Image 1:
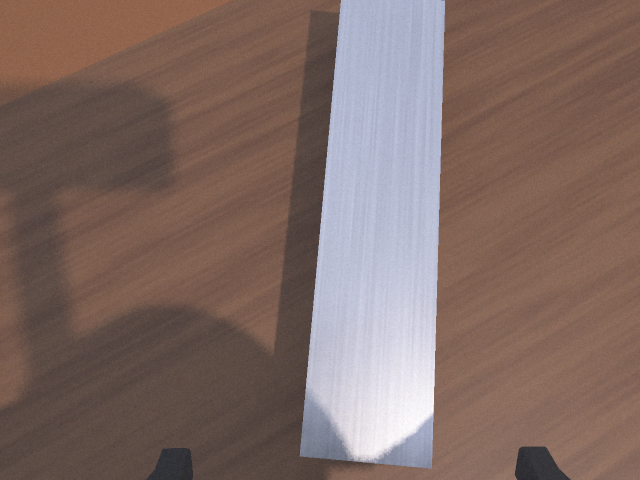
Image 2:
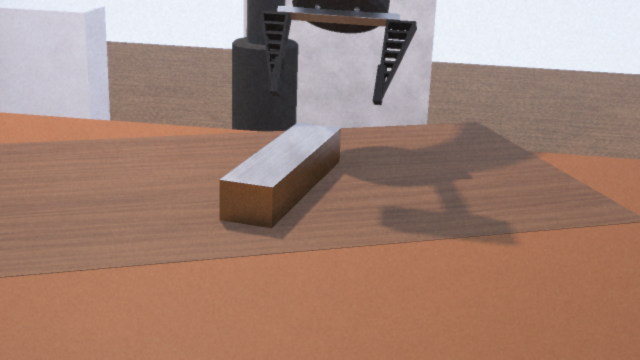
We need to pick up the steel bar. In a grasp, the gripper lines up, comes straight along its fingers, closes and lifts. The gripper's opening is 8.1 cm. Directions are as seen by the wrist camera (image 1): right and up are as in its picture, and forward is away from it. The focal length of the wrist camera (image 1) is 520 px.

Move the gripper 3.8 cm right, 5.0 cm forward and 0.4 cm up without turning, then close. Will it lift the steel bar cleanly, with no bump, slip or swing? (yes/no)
no

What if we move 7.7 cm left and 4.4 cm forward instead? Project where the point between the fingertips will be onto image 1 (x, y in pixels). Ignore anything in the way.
[116, 405]
